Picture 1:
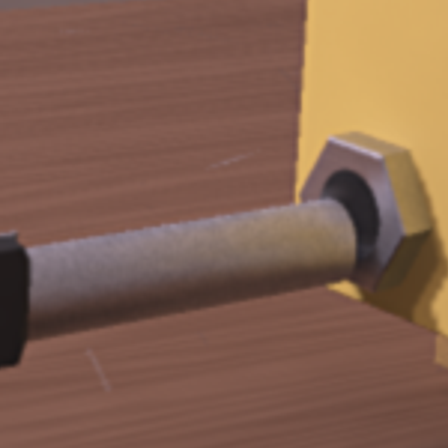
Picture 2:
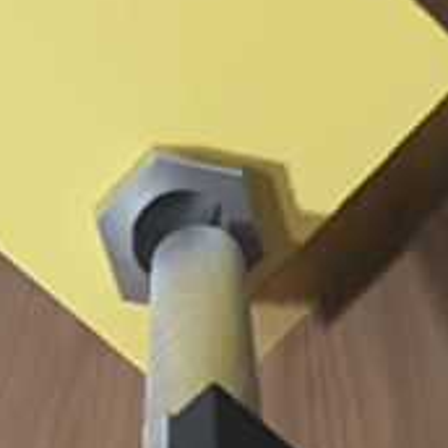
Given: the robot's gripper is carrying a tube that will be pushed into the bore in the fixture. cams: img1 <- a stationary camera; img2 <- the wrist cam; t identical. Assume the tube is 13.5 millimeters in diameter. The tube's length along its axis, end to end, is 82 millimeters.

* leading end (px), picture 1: (332, 241)
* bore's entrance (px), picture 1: (349, 214)
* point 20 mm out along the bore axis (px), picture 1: (250, 238)
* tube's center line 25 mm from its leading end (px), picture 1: (194, 265)
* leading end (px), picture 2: (198, 268)
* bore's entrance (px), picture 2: (181, 238)
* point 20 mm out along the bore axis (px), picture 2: (196, 289)
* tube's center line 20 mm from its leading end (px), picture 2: (201, 338)
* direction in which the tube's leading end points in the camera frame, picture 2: [0.00, -0.29, 0.96]
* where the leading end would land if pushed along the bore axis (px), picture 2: (197, 263)
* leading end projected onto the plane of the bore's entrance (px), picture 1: (342, 238)
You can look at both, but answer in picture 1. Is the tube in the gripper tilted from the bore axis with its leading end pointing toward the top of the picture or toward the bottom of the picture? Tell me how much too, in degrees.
3.2° down
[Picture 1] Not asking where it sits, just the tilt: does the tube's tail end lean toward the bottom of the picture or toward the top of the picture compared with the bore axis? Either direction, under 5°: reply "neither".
neither
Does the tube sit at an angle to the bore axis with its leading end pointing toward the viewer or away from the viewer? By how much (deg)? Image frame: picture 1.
7.0° toward
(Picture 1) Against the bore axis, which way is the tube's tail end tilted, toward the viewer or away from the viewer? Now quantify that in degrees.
7.0° away
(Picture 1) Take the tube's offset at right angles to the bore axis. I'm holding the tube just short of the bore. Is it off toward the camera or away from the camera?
It's off away from the camera.
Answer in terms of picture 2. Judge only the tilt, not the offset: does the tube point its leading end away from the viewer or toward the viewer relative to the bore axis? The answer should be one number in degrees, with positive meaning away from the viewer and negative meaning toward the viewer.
-3.9
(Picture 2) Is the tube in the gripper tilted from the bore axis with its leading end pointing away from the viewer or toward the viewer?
toward
